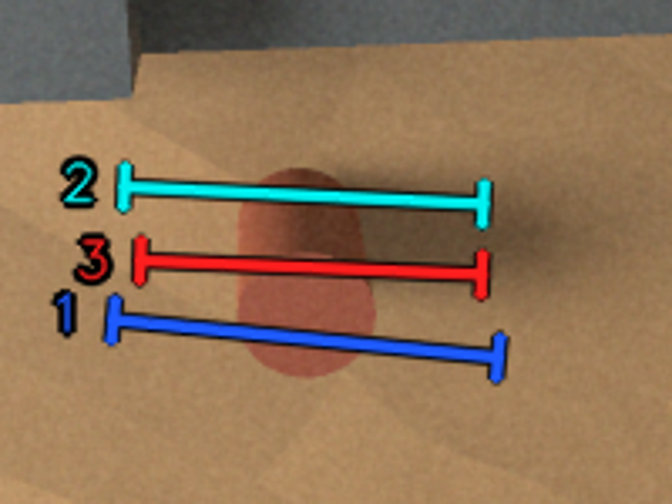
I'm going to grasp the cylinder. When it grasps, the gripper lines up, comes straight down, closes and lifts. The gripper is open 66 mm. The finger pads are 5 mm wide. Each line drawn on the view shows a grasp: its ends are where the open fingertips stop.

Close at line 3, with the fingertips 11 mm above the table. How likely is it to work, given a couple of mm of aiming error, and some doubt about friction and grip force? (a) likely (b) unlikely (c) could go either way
a
